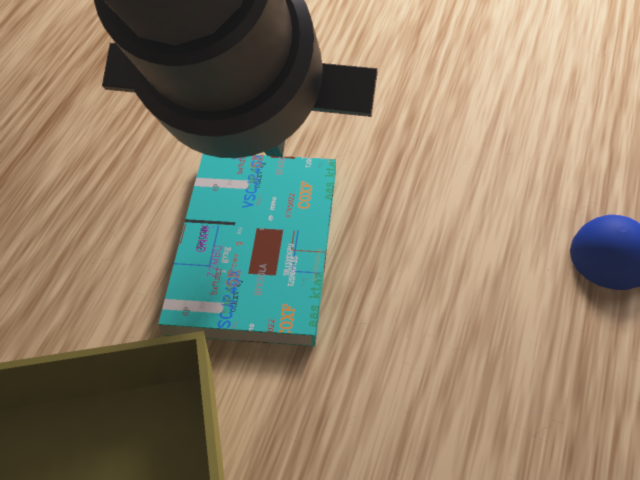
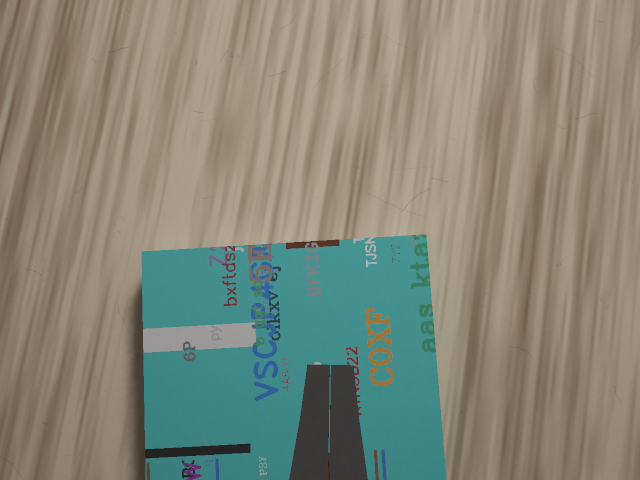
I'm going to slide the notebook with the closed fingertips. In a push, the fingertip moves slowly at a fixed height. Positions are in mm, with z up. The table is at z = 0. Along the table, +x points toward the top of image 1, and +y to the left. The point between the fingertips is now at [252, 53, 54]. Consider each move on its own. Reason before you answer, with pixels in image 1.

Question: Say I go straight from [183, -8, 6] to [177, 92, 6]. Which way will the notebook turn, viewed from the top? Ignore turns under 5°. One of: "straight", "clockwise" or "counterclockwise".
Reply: Center of mass: [254, 241]
Path: [386, 292] to [207, 303]
Looking along the push, its line passes 43 mm left of the center of mass.
Pushing on the left turns it clockwise.
Answer: clockwise

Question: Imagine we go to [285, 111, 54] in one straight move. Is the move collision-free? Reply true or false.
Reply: Path of the gripper's tip: [276, 147] to [180, 109]
Height above the table: 54 mm to 54 mm
Nothing is in the way.
Answer: true

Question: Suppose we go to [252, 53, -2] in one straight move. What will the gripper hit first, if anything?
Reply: Path of the gripper's tip: [276, 147] to [282, 211]
Height above the table: 54 mm to -2 mm
After 40 mm, a finger hits the notebook at [273, 202].
Answer: The notebook
